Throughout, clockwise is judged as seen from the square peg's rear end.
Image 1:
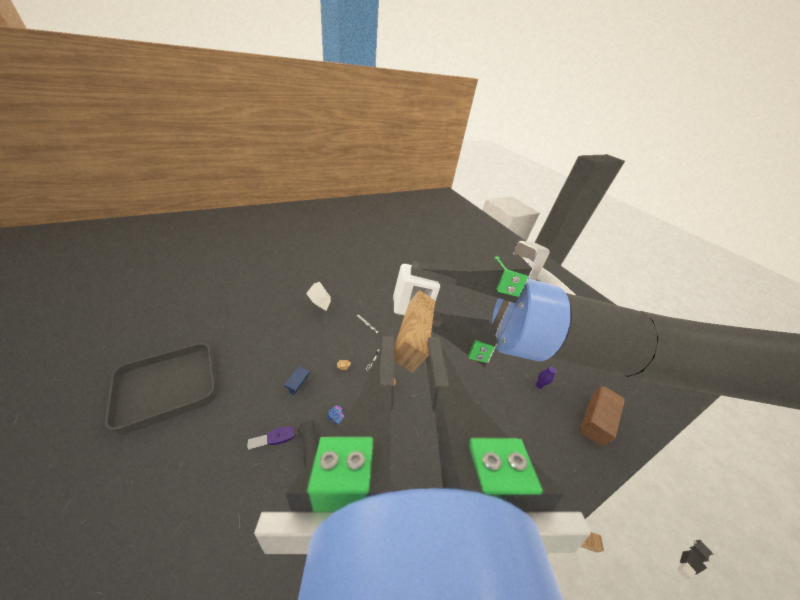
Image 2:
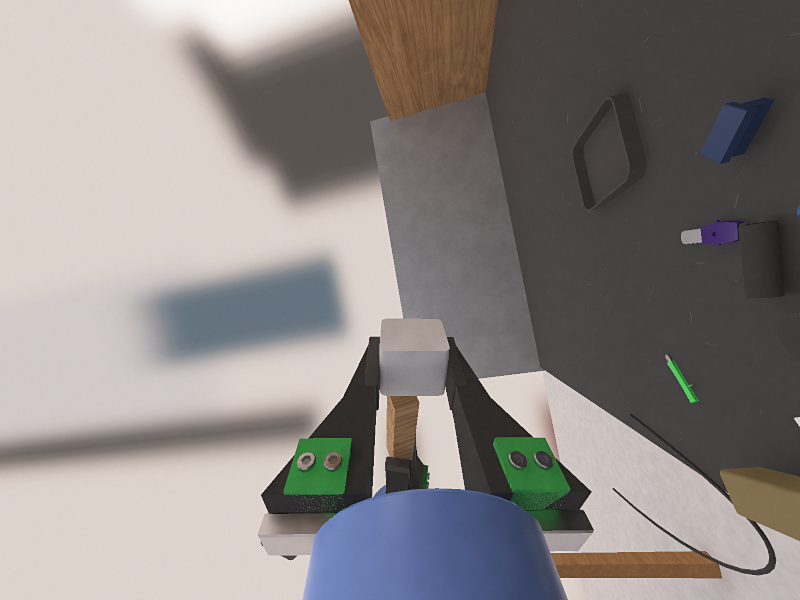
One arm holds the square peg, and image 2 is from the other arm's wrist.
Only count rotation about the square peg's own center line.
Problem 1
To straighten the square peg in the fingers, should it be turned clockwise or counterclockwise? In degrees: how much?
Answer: 30° counterclockwise

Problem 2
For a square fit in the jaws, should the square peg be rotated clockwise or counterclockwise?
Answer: Counterclockwise
